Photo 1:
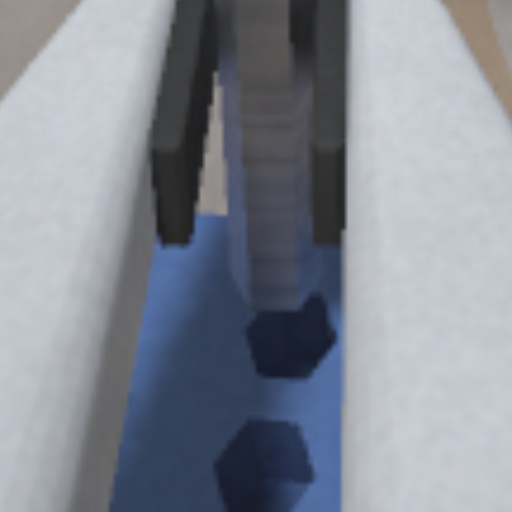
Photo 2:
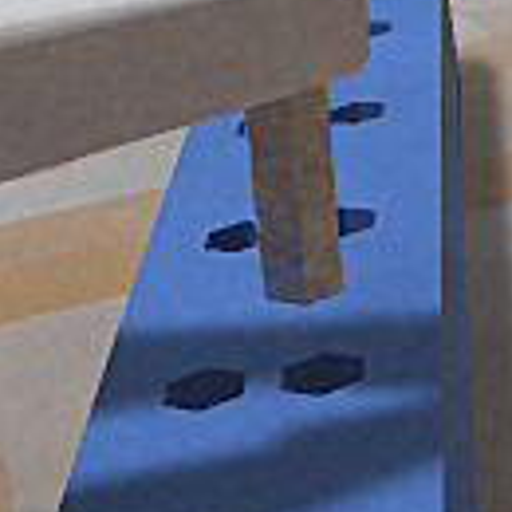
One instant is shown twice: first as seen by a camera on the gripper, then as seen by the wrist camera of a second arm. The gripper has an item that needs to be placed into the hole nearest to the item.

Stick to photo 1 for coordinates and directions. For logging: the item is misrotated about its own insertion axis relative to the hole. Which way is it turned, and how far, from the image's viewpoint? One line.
counterclockwise 9 degrees

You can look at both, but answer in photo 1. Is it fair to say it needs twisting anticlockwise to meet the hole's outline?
No

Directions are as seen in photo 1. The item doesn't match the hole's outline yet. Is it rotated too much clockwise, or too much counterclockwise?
It's rotated too much counterclockwise.

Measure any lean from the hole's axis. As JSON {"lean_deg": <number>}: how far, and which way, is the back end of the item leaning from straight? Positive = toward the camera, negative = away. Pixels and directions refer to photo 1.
{"lean_deg": -3}

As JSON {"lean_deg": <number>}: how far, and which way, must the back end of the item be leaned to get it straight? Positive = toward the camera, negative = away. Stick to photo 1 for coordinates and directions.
{"lean_deg": 3}

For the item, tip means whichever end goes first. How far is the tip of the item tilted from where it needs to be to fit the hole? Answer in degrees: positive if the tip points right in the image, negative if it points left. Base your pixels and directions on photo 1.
-7°

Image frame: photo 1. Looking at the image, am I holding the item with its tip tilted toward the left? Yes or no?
Yes

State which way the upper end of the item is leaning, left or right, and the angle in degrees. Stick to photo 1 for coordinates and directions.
Right, 7 degrees
